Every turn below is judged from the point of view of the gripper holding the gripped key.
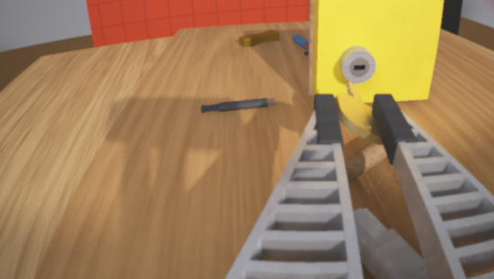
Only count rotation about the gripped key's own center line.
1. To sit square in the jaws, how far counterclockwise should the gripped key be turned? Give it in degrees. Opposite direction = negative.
30
